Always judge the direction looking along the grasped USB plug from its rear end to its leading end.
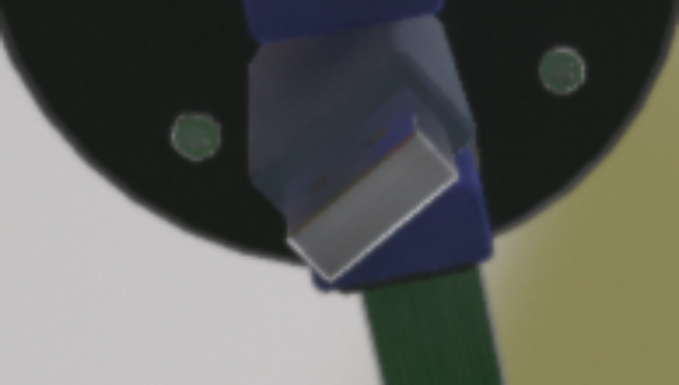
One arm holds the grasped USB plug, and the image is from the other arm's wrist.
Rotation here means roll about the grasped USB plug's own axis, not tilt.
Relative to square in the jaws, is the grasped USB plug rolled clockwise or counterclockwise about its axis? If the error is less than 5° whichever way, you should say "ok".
clockwise

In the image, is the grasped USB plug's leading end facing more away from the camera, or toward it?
toward

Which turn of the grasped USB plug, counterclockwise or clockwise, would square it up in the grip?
counterclockwise
